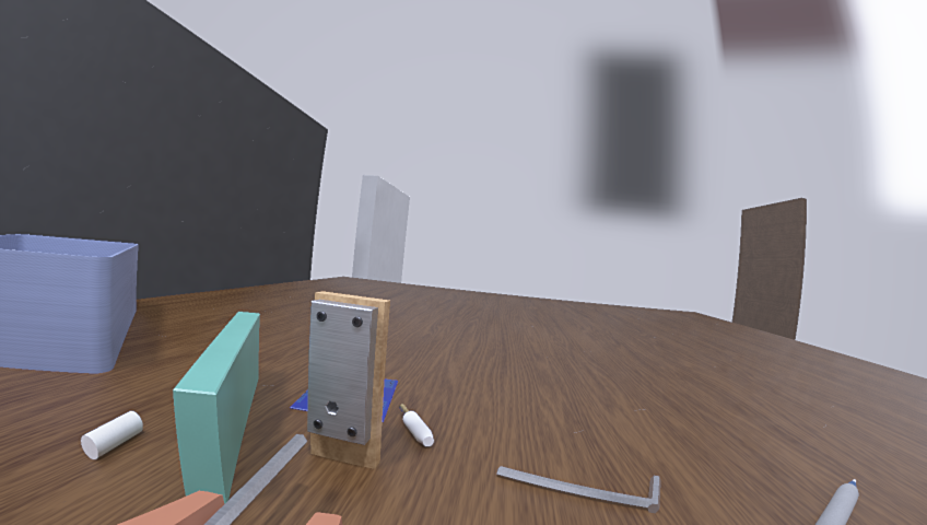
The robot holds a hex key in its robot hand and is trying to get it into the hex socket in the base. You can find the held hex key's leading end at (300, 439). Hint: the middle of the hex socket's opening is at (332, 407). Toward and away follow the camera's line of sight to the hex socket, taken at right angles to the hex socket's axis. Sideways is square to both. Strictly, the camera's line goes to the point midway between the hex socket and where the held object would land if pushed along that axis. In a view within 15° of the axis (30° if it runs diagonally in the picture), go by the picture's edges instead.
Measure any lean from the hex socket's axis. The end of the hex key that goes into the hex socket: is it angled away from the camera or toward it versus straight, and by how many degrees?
Away from the camera, 3°

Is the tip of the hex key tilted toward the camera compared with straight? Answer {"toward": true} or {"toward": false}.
{"toward": false}

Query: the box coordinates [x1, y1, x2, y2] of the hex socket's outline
[326, 401, 337, 413]

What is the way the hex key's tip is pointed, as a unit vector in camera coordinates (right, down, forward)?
[0.04, -0.02, 1.00]

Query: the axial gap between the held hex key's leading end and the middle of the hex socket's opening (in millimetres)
29.9 mm

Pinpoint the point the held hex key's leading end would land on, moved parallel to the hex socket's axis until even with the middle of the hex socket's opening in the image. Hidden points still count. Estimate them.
(333, 413)
